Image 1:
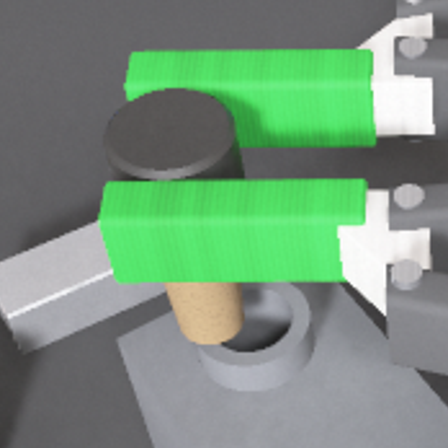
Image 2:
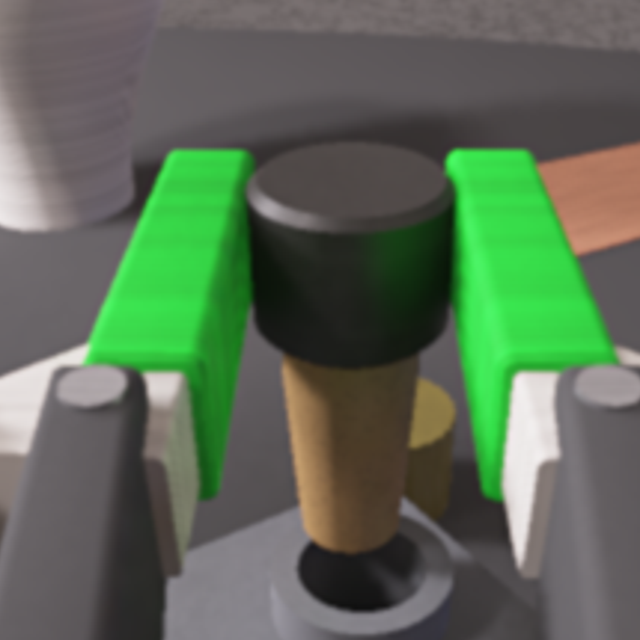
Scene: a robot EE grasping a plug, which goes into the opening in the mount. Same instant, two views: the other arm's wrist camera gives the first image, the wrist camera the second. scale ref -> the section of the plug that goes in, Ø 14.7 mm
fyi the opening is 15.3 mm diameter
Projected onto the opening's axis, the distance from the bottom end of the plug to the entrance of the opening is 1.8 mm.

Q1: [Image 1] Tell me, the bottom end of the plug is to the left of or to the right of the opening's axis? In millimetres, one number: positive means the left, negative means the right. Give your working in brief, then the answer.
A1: Leading end at [211, 319], opening at [250, 319]
Gap along the axis ≈ 1.8 mm
Pushed straight in, it lands at [213, 326]
Its miss has a component of 37.8 px to the left
Scale that way ≈ 5.59 px/mm
Offset = 37.8 / 5.59 = 6.8 mm
Answer: 6.8

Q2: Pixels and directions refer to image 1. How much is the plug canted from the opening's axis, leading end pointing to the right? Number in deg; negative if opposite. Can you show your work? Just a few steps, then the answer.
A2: Leading end at [211, 319]
30 mm back along its center line: [184, 198]
If it were straight, that would be at [179, 197]
The difference has a component of 4.3 px to the right
At about 6.2 px/mm, that's 4.3 / 6.2 = 0.7 mm
Its top leans asin(0.7 / 30) = 1° that way, so its leading end points to the left
Answer: -1
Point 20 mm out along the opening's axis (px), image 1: [233, 241]
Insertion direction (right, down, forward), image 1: [0.04, 0.59, 0.80]
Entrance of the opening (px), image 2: [361, 566]
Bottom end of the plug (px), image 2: [351, 518]
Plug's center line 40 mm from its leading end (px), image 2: [351, 223]
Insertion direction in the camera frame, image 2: [-0.01, 0.90, 0.43]
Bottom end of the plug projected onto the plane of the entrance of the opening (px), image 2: [351, 529]

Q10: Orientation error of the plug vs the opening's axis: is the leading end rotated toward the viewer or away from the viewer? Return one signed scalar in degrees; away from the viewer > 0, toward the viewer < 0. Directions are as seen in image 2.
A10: 1

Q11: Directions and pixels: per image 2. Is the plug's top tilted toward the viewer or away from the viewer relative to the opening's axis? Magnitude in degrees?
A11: Toward, 1°

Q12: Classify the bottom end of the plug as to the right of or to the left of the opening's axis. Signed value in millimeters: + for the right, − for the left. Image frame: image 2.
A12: -1.3

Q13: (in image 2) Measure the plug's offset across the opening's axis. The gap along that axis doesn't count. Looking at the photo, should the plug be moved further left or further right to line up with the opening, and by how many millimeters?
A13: Further right, 1.3 mm
